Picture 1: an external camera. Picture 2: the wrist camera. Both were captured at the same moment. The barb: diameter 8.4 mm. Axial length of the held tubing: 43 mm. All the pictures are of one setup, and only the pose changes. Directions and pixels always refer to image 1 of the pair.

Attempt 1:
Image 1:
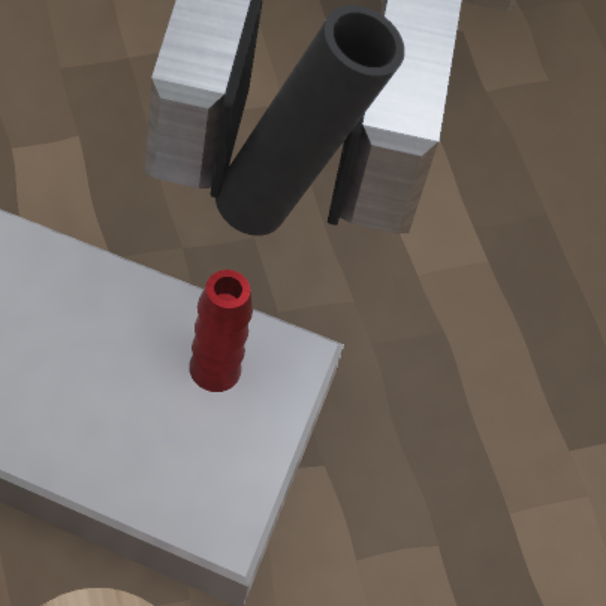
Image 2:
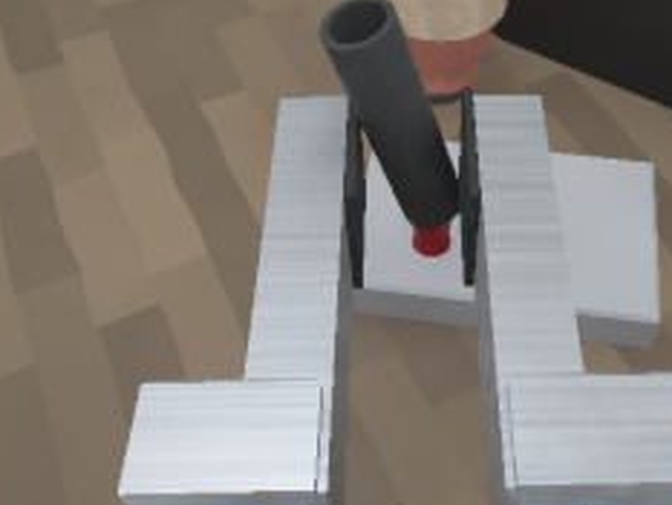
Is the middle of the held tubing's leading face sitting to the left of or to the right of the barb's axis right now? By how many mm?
Right, 1.1 mm
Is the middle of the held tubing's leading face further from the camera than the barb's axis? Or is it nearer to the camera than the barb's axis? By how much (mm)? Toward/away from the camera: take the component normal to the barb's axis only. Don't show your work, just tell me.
Further, 13.3 mm
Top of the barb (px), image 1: (228, 288)

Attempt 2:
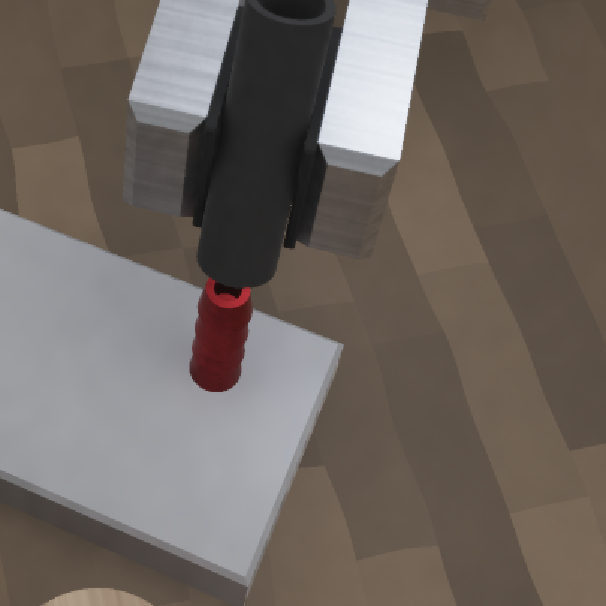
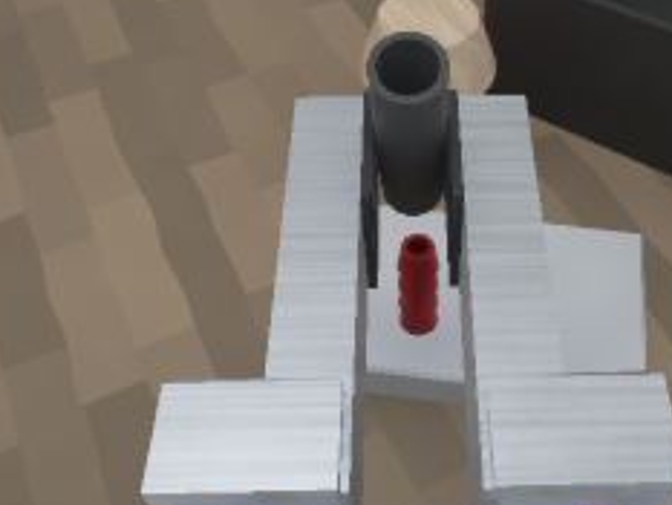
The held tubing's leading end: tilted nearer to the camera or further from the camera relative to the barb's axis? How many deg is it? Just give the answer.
Nearer, 19°
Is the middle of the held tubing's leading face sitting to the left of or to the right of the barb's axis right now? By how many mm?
Right, 0.5 mm
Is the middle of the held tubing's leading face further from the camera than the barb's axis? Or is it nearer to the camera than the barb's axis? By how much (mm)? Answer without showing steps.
Nearer, 3.5 mm
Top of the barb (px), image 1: (228, 288)

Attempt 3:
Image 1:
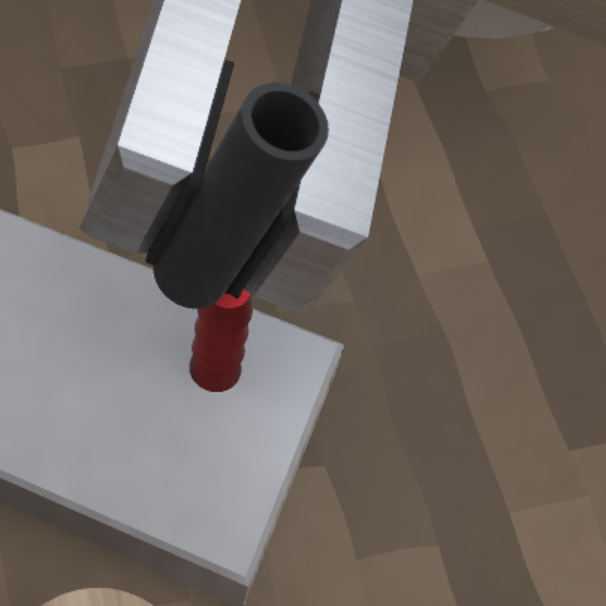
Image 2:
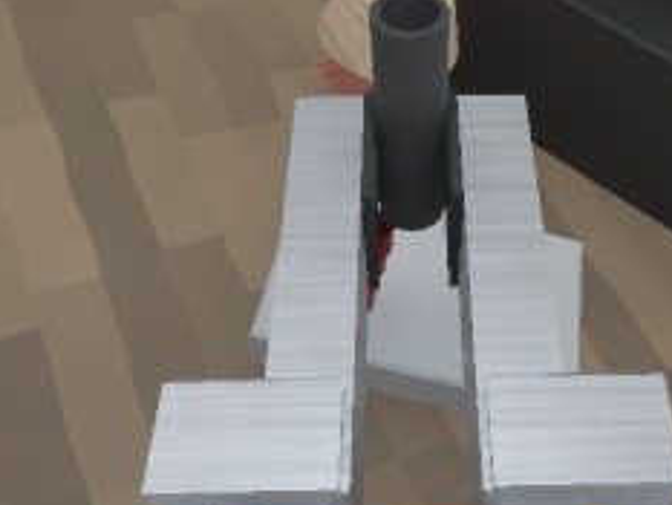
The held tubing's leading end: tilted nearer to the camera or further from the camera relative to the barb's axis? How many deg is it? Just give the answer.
Further, 2°
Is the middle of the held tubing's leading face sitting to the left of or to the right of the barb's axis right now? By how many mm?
Left, 5.8 mm
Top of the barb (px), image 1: (228, 288)
